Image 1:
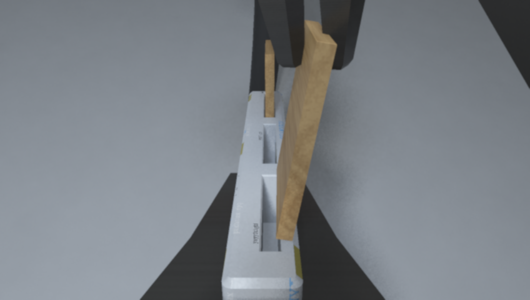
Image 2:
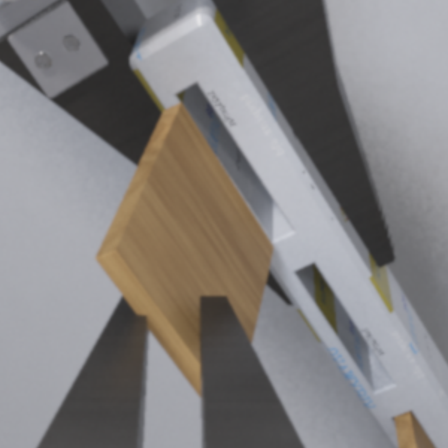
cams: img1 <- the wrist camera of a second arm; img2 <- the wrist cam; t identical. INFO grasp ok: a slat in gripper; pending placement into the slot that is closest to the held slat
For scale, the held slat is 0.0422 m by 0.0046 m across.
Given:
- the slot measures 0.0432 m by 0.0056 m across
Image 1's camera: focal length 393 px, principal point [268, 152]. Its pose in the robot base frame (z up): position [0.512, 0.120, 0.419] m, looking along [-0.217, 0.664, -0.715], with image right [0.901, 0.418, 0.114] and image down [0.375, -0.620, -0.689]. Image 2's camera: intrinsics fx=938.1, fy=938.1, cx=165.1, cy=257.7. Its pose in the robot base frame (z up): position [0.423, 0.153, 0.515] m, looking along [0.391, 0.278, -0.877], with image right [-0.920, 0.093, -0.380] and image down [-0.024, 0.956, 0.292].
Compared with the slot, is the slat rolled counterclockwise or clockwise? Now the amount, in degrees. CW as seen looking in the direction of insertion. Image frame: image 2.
1 deg clockwise
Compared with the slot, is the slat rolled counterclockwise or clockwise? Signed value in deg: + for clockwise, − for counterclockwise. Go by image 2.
1
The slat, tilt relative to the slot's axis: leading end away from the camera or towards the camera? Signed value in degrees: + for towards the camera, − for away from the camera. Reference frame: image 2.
6
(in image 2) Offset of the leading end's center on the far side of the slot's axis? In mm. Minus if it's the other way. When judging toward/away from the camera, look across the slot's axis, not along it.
2.6
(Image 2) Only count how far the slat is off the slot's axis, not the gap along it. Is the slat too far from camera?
Yes
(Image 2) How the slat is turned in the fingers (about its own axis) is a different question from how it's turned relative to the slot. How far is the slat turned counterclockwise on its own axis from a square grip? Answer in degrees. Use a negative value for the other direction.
32
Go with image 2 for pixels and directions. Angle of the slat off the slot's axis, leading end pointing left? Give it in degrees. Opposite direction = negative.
-7
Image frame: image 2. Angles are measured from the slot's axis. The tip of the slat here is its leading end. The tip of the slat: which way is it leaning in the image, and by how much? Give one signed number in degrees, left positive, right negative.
-7°
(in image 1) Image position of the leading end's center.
[283, 200]
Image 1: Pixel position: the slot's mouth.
[270, 207]
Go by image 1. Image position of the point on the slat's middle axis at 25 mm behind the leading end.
[297, 128]
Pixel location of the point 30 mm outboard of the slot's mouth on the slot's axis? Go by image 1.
[270, 120]
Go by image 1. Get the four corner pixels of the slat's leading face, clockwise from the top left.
[276, 169], [288, 171], [292, 241], [275, 239]
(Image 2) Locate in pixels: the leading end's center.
[221, 180]
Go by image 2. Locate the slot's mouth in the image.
[236, 166]
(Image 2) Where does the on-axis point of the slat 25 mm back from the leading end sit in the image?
[199, 246]
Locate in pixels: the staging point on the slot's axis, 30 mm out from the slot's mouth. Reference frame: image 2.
[231, 235]
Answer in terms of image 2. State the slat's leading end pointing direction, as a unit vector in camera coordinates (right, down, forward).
[0.23, -0.61, 0.76]
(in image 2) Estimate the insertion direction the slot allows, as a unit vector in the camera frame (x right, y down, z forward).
[0.10, -0.54, 0.83]
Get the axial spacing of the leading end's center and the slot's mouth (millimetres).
2.5
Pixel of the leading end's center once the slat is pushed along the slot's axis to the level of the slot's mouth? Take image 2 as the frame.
[221, 175]
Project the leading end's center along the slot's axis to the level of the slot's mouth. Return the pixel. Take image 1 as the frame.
[283, 206]
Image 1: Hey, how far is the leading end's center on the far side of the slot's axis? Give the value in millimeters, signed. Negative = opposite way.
0.4
